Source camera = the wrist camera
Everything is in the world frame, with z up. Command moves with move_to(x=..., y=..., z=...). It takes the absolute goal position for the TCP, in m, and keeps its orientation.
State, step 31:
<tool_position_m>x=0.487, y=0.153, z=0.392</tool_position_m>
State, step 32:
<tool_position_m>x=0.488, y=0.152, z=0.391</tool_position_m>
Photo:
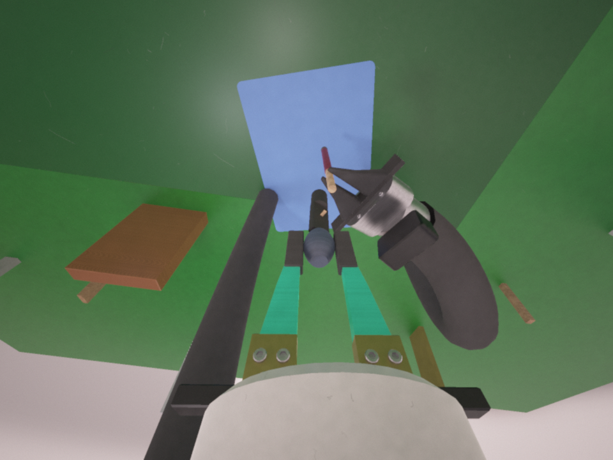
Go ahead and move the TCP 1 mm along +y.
move_to(x=0.488, y=0.153, z=0.391)
